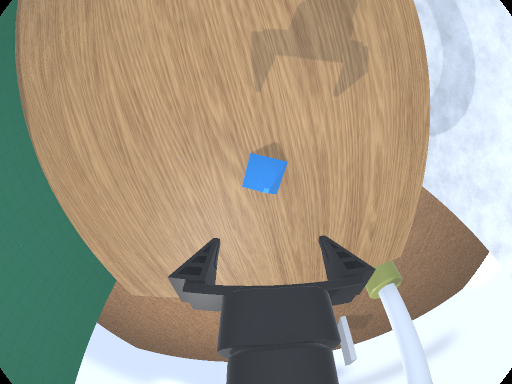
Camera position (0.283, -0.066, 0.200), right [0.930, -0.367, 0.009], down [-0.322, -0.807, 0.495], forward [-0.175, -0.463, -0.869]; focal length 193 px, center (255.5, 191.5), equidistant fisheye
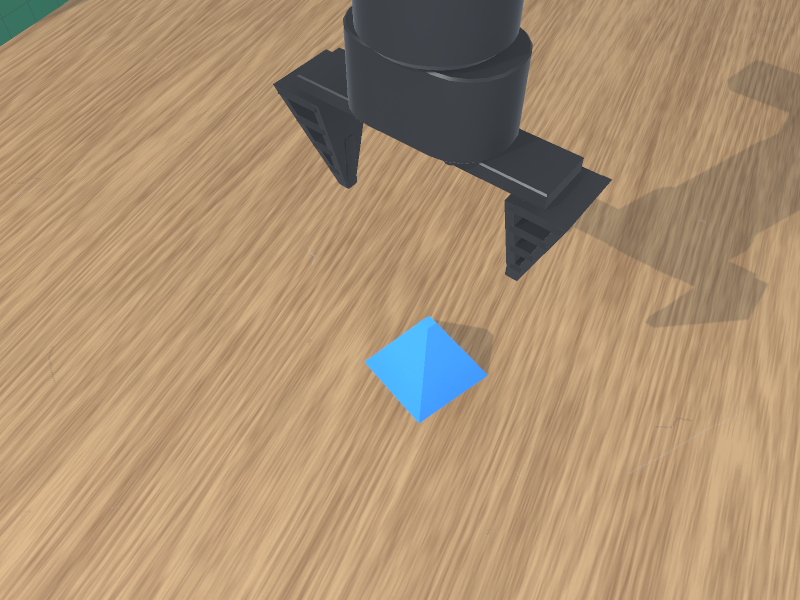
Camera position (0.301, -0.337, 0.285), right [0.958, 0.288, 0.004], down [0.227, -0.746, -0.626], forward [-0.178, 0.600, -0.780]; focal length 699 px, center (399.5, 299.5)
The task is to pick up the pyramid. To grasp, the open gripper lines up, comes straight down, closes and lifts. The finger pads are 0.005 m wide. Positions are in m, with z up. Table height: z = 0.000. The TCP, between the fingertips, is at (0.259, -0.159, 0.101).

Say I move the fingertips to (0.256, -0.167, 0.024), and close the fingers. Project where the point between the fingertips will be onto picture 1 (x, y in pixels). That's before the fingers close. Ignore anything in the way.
(265, 194)

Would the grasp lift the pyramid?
No.

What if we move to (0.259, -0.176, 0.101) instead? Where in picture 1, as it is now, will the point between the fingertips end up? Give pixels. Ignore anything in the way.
(277, 255)

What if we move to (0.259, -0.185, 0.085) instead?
(279, 247)
